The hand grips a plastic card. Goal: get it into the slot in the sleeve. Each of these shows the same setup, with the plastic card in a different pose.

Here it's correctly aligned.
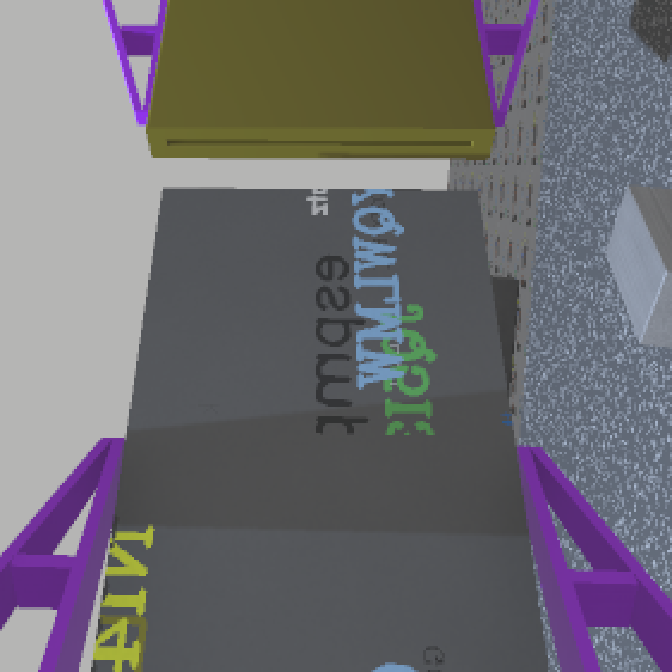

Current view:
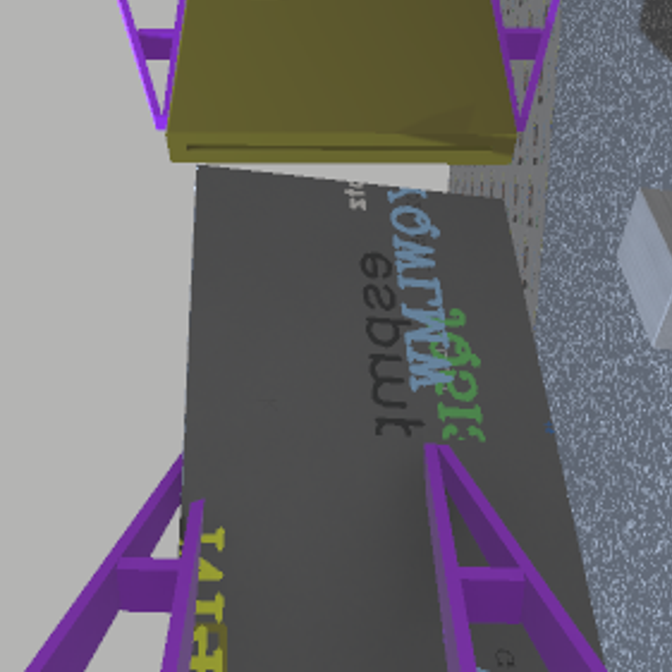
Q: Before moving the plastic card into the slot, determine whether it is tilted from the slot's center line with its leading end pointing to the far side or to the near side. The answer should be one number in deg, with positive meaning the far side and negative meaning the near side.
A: -3

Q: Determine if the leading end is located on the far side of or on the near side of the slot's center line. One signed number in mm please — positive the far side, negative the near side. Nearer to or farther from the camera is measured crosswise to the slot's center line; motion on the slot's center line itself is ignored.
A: -2.2

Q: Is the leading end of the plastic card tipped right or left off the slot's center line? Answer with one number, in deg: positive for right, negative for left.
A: -3
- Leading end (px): (354, 182)
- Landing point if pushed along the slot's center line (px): (352, 140)
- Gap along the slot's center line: 9.3 mm

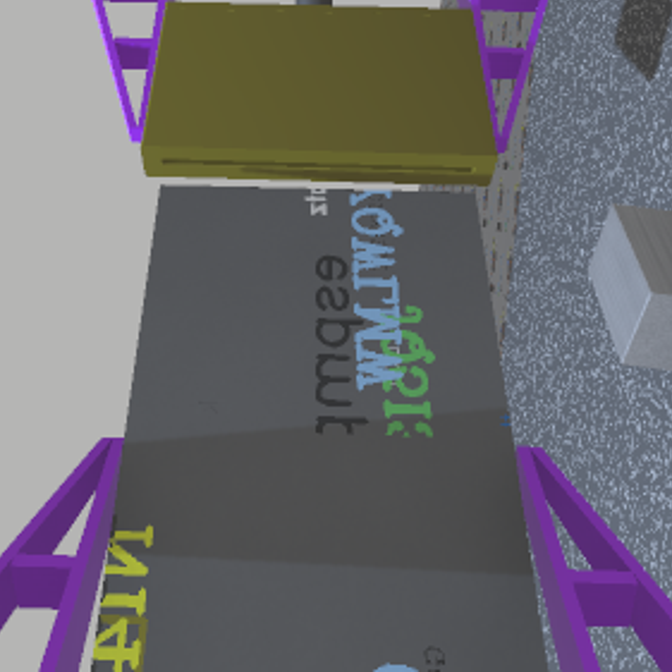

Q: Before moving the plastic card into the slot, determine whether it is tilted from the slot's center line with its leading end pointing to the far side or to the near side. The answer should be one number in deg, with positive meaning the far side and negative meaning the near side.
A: 0

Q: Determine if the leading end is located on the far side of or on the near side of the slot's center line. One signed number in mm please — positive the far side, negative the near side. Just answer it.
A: 0.0

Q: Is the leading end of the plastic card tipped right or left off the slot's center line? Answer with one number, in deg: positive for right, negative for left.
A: 0
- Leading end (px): (317, 189)
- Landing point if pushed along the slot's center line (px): (317, 166)
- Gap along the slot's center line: 5.0 mm

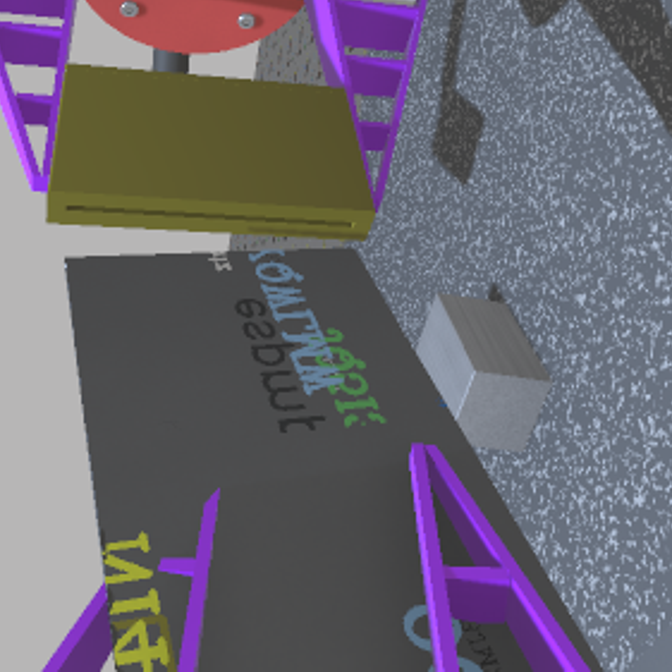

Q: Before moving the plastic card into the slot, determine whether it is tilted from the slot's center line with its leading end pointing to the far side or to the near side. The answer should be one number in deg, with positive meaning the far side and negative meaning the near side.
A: 11

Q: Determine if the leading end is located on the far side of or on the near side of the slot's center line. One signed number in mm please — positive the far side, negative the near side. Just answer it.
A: 0.0

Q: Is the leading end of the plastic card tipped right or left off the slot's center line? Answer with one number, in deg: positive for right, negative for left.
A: -11
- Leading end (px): (216, 253)
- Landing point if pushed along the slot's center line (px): (214, 217)
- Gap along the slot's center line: 8.8 mm

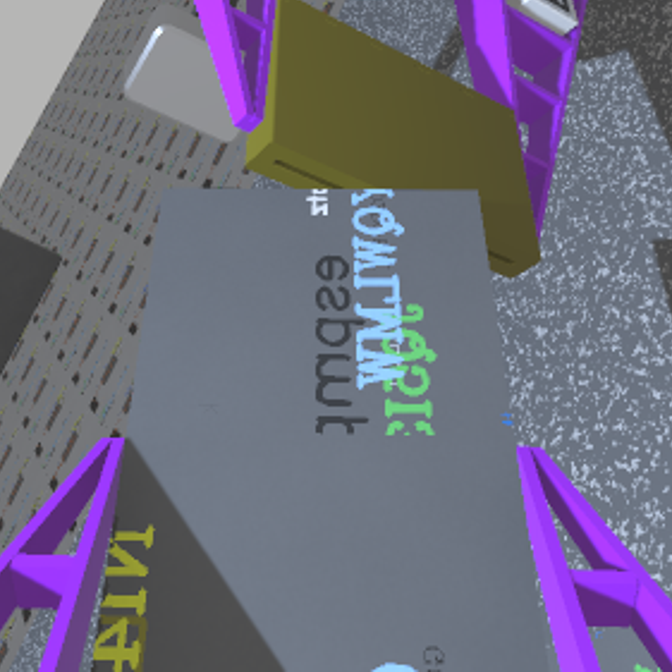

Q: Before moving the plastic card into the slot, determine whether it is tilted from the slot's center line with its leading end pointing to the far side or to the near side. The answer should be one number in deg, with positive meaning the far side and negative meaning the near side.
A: 1

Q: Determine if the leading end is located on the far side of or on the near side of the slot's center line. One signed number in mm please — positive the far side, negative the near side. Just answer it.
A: -10.7

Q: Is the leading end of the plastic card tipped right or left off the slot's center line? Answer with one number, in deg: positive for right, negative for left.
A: 0
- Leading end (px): (318, 189)
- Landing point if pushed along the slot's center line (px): (318, 182)
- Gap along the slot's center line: 1.5 mm

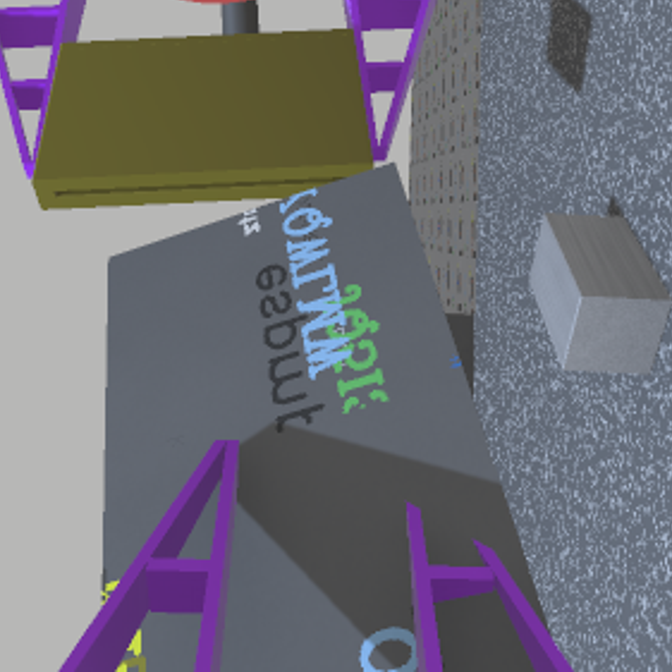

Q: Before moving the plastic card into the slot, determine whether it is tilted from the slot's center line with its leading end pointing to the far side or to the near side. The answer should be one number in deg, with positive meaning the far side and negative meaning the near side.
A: 4

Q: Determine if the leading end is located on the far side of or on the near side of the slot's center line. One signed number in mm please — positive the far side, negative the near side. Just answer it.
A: -1.7

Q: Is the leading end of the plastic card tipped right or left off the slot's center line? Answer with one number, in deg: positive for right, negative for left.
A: -5
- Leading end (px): (249, 211)
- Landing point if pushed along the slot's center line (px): (248, 181)
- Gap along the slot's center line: 6.9 mm

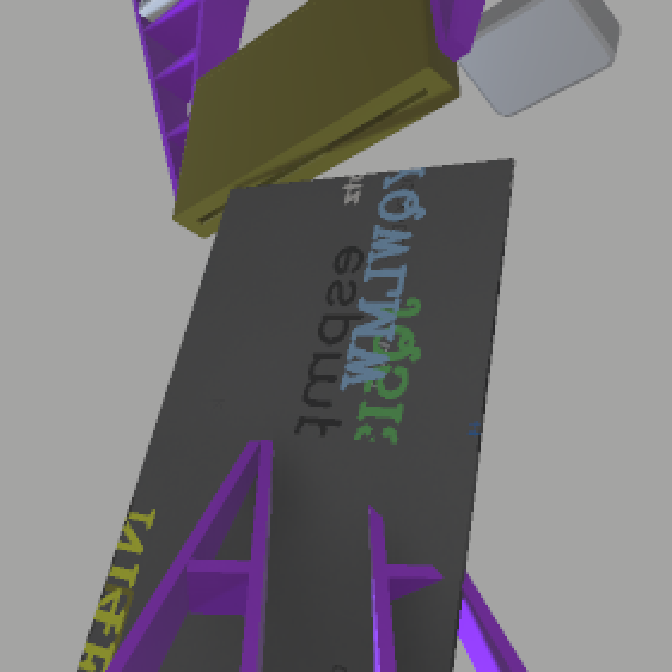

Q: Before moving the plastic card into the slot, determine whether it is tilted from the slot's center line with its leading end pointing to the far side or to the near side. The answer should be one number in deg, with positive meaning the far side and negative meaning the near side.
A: -10

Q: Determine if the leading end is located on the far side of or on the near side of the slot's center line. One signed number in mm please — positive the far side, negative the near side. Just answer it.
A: -5.5

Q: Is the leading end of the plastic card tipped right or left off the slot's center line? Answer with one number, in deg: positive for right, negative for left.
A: 11
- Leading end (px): (358, 175)
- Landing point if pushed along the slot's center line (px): (357, 143)
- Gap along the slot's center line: 7.0 mm

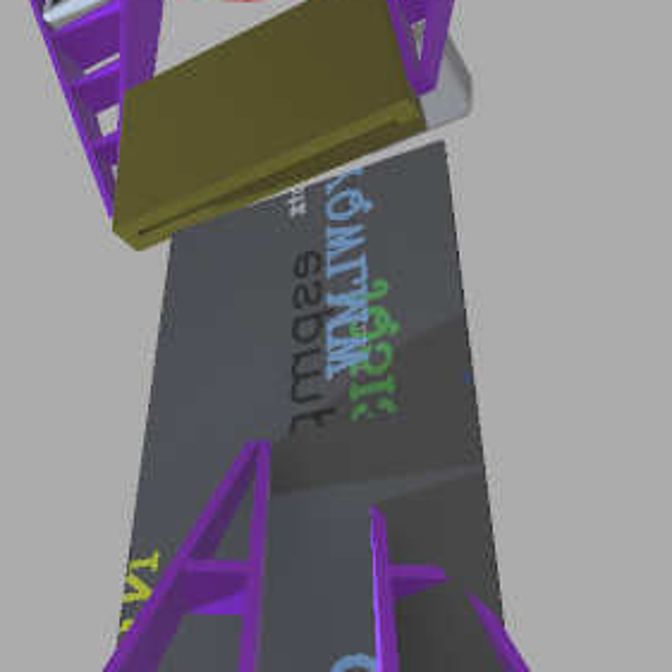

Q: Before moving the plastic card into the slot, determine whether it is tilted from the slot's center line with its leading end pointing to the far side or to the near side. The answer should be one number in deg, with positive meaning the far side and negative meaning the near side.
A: -3

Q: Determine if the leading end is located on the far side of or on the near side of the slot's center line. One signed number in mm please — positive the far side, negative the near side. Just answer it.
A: -4.1

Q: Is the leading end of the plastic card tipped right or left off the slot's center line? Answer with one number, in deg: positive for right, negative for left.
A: 6
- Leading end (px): (298, 189)
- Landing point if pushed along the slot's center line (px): (296, 163)
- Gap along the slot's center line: 6.0 mm
